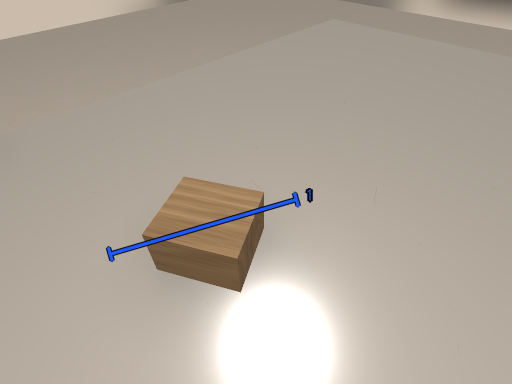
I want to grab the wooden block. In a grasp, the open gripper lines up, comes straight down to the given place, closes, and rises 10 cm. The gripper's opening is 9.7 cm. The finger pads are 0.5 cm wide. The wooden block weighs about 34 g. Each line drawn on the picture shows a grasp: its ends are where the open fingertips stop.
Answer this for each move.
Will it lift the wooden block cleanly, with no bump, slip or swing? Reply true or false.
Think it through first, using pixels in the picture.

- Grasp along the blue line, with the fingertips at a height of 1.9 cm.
Open fingertips: (110, 254) and (296, 199)
Way in: clear.
The fingers overlap it by 1.0 cm from their tips.
Width at the pads: 6.1 cm
Once gripped, the pads press on it about 25° from head-on.
Weight: about 34 g
Center of mass: (210, 230), 0.1 cm horizontally from the middle of where it's gripped
The pads can hold that.
Answer: true
